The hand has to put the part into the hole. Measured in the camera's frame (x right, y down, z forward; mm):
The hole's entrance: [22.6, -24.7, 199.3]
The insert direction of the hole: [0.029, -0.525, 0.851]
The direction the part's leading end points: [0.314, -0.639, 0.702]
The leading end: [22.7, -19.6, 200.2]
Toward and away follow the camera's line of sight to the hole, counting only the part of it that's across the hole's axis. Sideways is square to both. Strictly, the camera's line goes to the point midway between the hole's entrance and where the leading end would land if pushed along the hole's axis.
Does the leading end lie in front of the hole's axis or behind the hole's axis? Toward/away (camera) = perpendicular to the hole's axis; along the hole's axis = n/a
Behind
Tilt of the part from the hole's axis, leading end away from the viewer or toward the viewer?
Toward
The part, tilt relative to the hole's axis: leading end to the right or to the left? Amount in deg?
Right, 18°
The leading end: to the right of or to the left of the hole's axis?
Left
